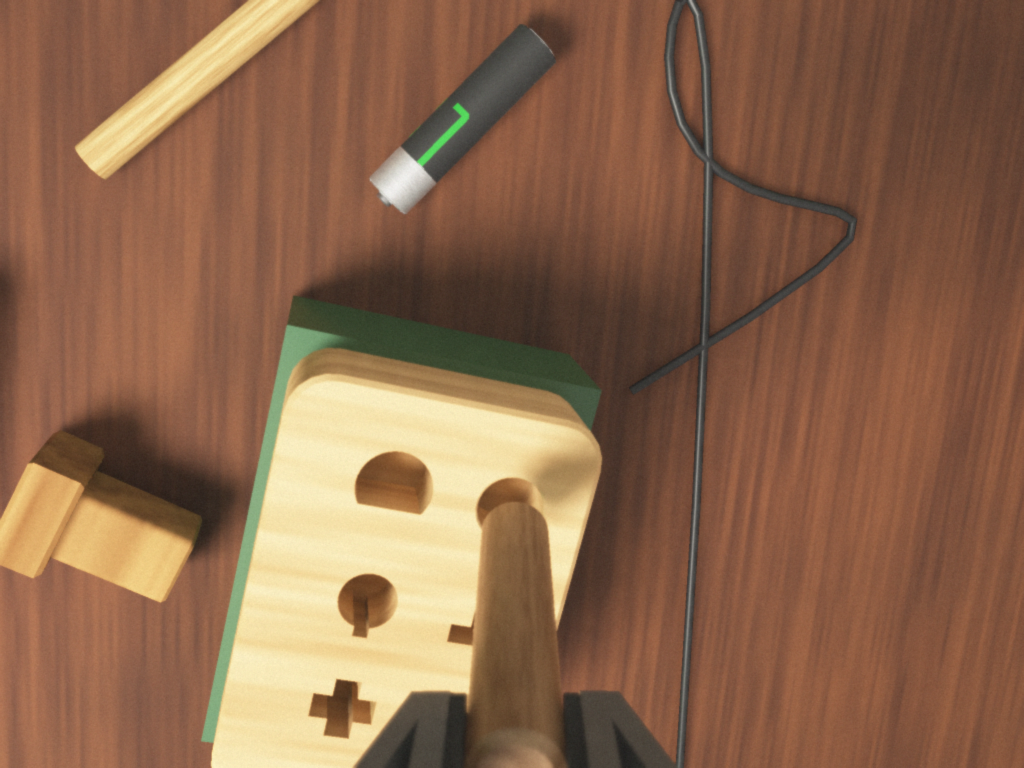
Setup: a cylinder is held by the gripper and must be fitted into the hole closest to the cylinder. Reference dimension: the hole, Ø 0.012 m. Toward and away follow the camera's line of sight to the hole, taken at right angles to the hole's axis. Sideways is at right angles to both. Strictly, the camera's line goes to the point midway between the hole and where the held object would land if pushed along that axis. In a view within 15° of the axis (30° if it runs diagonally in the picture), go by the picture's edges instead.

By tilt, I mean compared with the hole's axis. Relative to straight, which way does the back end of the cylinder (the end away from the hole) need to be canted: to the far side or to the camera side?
Far side
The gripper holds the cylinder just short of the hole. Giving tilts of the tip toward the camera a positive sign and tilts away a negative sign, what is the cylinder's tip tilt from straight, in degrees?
-3.5°
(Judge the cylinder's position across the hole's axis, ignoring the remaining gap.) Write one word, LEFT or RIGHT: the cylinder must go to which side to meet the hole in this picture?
RIGHT
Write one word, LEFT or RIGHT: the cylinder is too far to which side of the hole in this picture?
LEFT
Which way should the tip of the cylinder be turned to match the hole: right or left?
Left
